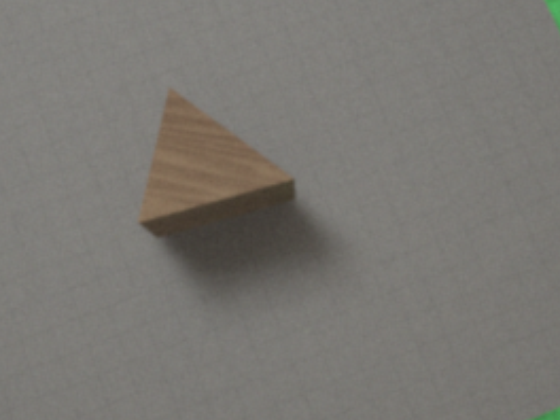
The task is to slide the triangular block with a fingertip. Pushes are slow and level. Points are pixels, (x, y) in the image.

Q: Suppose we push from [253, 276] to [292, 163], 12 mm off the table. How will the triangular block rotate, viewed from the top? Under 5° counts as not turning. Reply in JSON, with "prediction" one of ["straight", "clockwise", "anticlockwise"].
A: {"prediction": "anticlockwise"}
